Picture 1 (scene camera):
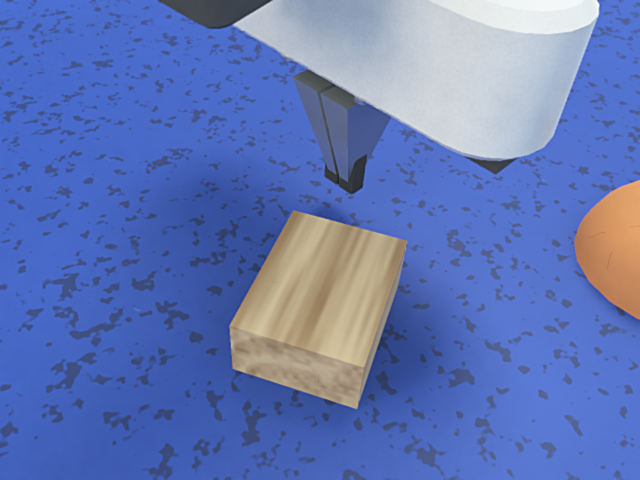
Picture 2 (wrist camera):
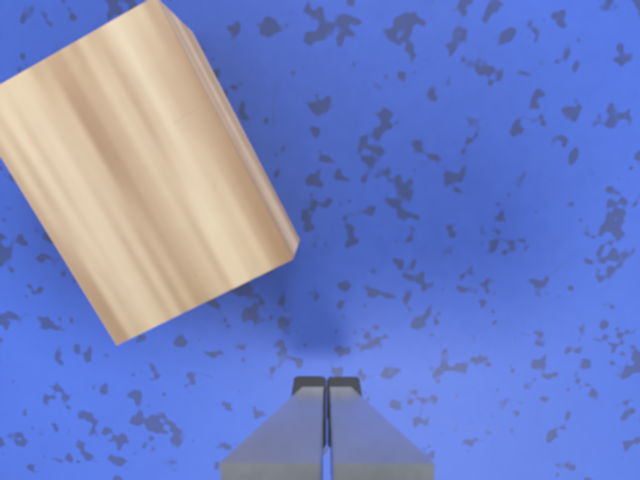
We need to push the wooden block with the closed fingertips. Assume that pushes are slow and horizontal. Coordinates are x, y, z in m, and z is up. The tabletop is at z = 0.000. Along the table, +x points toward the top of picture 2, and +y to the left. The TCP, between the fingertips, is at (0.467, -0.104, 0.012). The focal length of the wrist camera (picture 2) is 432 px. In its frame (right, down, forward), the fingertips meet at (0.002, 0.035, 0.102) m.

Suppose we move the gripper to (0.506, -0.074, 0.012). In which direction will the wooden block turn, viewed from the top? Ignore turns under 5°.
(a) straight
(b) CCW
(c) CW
a
